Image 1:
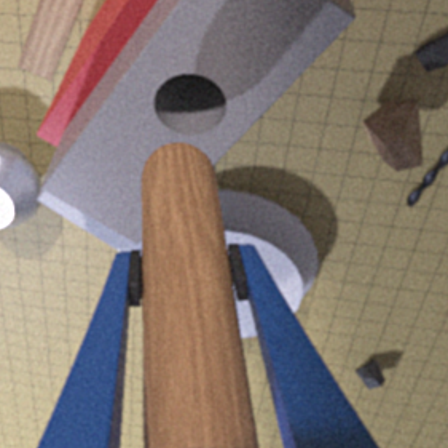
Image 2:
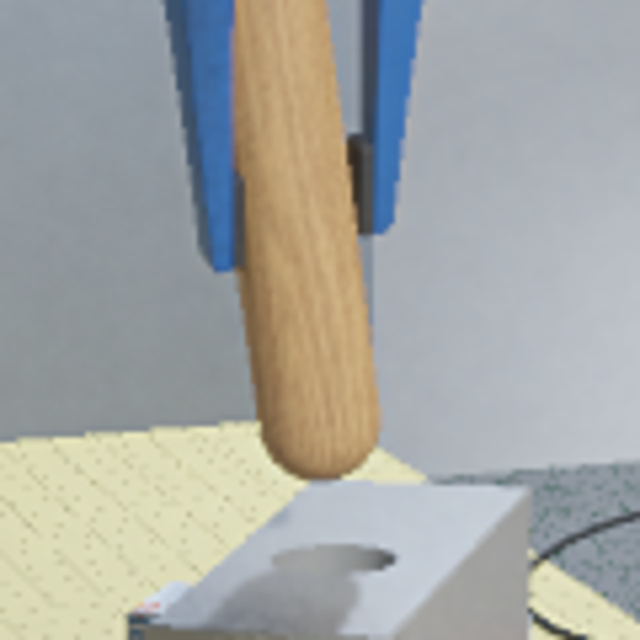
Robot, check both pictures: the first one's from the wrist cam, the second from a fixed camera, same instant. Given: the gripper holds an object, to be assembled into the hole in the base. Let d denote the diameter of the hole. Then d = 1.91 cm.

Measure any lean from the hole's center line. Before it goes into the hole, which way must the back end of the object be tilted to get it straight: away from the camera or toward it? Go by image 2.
The back end must be tilted 2° away from the camera.
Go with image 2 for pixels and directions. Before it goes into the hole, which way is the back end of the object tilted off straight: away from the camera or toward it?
The back end is tilted 2° toward the camera.
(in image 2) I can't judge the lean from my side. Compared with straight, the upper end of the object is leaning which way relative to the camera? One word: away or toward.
toward
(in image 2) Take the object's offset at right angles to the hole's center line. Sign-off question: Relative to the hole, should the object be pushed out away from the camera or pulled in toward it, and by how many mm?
In toward the camera, 10.1 mm
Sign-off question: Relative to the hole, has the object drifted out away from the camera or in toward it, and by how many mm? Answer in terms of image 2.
Out away from the camera, 10.1 mm
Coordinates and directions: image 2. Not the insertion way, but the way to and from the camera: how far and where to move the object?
10.1 mm closer to the camera
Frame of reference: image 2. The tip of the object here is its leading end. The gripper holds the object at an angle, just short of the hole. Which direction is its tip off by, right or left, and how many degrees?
Right, 8 degrees
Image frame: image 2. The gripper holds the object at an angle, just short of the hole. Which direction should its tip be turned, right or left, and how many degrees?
Left, 8 degrees
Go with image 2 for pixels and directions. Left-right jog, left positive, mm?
-0.9 mm
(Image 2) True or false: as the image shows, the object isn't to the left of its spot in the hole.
False
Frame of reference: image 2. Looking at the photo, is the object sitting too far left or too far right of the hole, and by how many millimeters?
Too far left, 0.9 mm
